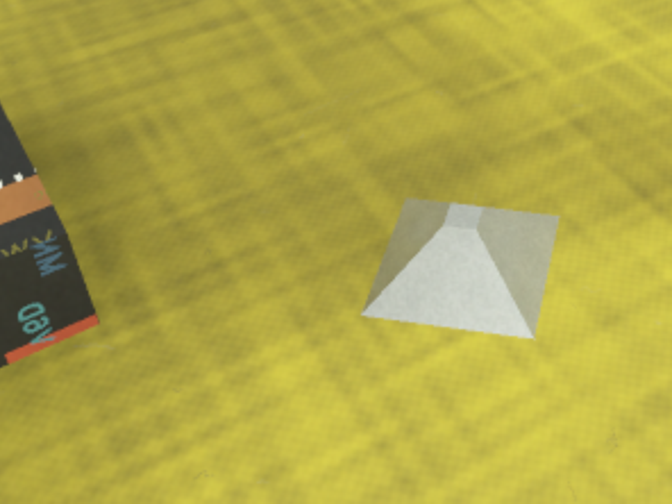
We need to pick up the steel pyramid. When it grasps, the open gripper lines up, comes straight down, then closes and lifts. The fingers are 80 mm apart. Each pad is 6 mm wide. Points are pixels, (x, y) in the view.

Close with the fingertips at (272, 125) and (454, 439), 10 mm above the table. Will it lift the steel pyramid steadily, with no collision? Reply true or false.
false
